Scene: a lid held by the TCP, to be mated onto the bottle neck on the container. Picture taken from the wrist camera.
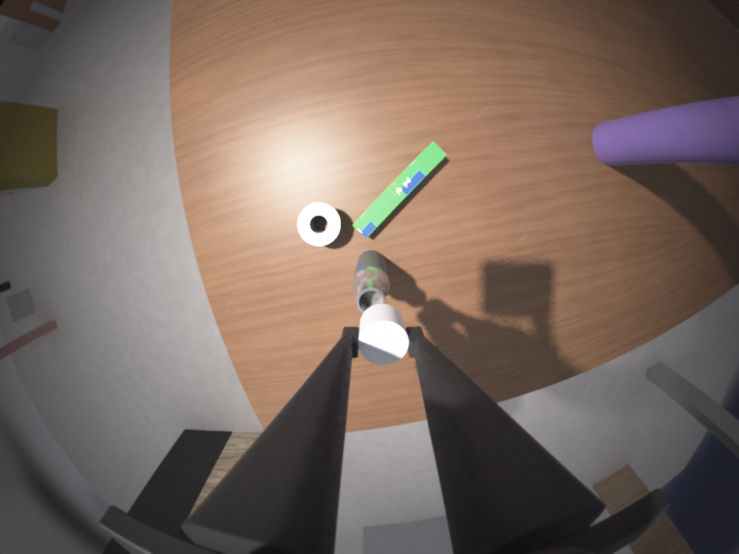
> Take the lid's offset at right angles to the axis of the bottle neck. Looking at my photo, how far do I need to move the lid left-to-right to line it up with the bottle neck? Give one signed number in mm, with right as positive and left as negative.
-4.9 mm

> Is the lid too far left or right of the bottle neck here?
right

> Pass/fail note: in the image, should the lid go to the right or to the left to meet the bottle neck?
To the left

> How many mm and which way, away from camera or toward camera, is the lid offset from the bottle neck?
3.2 mm away from the camera.

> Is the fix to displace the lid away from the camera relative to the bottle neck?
No

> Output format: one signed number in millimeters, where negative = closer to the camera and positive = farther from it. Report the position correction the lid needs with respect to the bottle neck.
-3.2
